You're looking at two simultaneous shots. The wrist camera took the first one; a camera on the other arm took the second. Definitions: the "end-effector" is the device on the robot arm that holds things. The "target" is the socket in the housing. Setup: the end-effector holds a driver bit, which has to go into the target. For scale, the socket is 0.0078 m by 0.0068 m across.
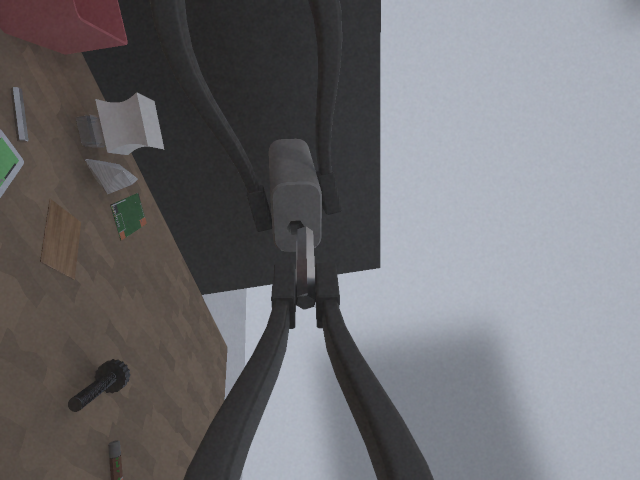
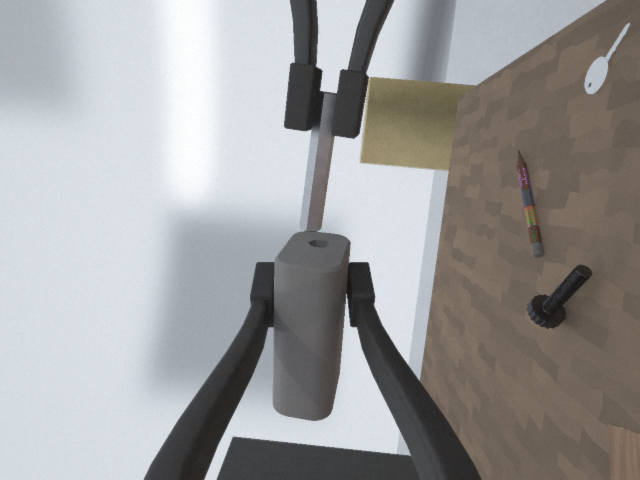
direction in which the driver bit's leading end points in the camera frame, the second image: [-0.13, 0.93, 0.34]
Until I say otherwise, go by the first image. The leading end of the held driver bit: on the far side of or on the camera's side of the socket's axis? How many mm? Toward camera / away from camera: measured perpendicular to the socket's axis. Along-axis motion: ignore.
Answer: far side, 1 mm
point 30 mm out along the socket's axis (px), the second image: [324, 151]
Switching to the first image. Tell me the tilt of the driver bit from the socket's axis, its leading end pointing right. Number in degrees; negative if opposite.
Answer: 5
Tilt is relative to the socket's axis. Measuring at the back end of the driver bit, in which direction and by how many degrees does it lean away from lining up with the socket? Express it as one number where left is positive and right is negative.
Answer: +5°
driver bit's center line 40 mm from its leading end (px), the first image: [305, 297]
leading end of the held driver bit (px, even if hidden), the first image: [304, 233]
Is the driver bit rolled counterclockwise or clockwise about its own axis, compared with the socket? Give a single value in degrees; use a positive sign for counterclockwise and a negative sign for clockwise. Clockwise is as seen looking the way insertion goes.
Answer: 20
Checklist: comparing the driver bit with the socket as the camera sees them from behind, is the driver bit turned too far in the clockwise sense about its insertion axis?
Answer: No
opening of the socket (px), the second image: [319, 243]
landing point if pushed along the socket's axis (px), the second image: [309, 242]
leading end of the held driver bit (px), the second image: [310, 229]
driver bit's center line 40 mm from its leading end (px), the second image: [327, 100]
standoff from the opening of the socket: 5 mm
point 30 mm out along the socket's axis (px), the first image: [301, 269]
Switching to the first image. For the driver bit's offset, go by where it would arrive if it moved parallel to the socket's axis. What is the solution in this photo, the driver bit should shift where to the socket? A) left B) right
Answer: A
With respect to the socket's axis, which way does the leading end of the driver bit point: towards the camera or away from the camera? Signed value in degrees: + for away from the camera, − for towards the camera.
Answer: -1
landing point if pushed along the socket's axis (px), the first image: [303, 227]
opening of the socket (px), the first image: [295, 227]
